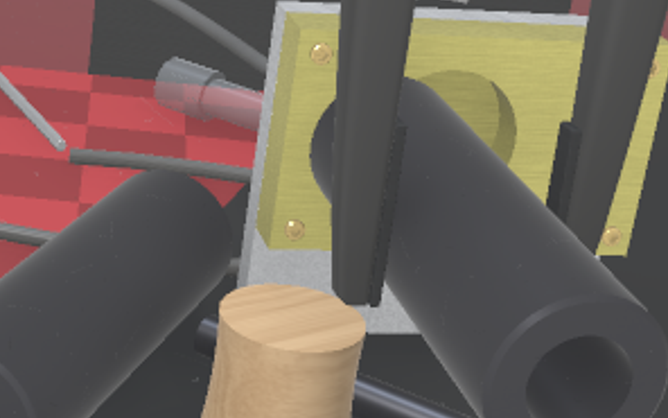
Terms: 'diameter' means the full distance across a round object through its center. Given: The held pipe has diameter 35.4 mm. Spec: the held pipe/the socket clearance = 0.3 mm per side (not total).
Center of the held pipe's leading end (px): [382, 146]
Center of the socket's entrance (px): [444, 141]
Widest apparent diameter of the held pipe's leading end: 151 px
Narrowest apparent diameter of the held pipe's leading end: 131 px
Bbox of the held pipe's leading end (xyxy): [309, 75, 454, 214]
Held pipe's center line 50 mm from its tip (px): [457, 237]
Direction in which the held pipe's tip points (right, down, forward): [-0.18, -0.40, 0.90]
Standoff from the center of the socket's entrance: 0 mm
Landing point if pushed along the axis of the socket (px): [382, 146]

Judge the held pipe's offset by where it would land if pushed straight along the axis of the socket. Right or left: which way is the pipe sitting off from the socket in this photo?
left

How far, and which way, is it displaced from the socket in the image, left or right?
15 mm left
